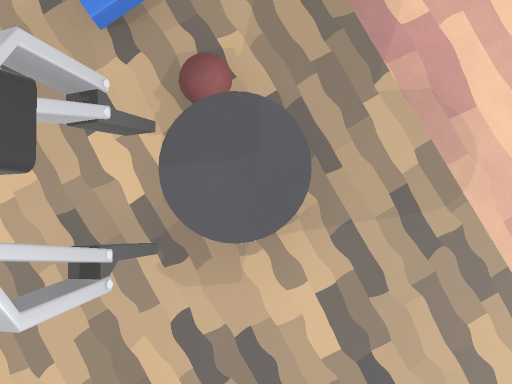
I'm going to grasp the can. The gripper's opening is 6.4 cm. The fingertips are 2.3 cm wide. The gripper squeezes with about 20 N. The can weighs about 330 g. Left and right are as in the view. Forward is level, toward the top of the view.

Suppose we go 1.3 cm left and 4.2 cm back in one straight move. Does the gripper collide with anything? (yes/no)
no
